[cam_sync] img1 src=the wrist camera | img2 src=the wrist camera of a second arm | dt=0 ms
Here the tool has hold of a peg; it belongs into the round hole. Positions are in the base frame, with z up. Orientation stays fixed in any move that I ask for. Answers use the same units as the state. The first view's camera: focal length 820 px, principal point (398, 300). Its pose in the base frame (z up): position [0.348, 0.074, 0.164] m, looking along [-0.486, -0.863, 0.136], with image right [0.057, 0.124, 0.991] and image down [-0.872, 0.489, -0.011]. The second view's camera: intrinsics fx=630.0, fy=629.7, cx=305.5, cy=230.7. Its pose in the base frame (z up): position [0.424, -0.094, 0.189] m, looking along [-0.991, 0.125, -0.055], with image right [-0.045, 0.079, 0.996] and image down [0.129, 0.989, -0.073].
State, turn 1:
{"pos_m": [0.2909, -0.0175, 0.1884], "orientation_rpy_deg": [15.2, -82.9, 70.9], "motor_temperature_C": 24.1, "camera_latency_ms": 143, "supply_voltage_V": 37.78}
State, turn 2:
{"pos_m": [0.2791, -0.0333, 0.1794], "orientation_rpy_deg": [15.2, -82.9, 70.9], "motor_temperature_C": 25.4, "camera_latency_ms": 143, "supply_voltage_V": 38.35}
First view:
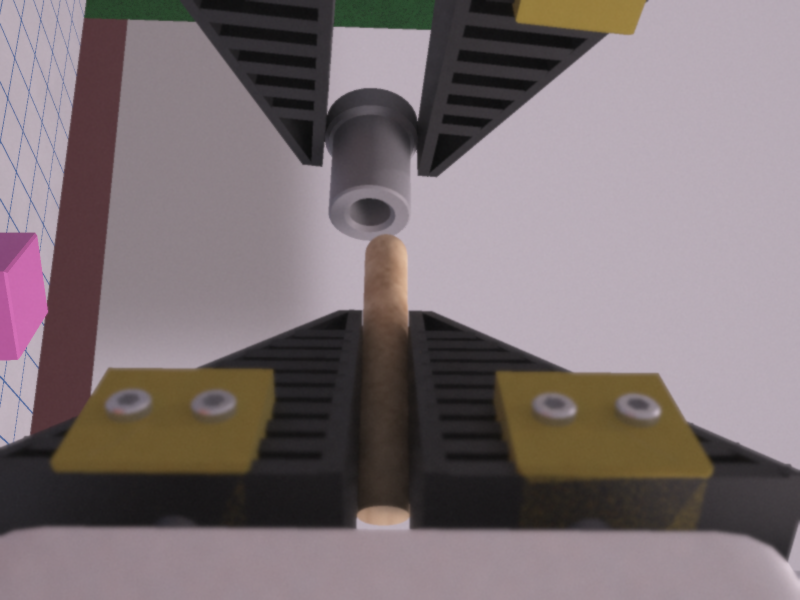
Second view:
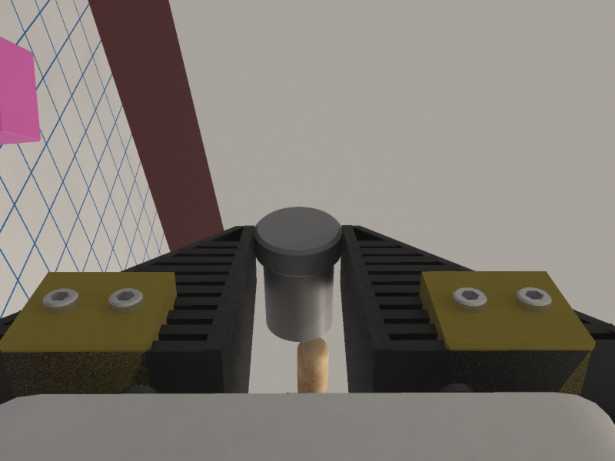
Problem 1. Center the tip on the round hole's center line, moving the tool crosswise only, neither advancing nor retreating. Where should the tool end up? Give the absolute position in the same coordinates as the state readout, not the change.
[0.2790, -0.0336, 0.1765]
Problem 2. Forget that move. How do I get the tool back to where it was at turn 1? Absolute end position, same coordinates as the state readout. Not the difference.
[0.2909, -0.0175, 0.1884]
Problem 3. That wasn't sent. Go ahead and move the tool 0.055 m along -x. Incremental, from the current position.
[-0.0550, 0.0000, 0.0000]
